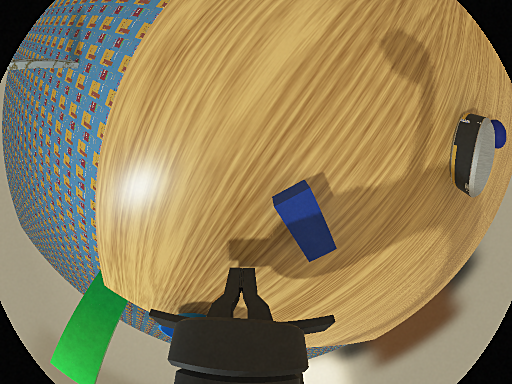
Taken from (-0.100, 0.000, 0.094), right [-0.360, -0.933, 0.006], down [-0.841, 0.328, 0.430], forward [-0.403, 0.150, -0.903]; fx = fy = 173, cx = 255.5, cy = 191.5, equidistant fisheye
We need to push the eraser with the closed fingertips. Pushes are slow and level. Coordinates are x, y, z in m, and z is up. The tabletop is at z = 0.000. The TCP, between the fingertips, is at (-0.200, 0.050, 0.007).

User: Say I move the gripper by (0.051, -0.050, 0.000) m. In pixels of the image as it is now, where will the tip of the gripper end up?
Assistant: (286, 197)

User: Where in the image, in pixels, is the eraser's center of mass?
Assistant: (308, 225)

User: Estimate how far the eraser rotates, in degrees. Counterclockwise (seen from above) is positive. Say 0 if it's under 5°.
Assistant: -28

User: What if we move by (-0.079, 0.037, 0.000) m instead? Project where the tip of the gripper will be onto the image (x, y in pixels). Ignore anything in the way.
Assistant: (241, 314)

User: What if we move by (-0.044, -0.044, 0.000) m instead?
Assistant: (306, 284)
